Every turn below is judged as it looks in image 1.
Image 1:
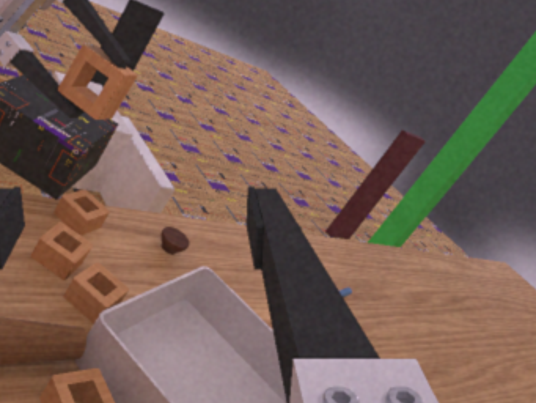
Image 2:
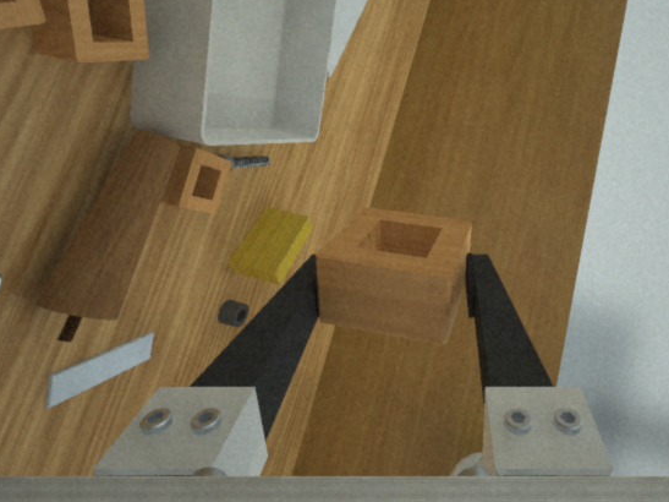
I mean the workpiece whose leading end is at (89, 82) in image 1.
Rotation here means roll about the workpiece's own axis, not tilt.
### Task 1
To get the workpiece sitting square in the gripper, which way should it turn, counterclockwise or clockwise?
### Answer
Clockwise

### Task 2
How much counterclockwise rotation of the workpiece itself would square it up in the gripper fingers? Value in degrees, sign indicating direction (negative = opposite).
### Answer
-12
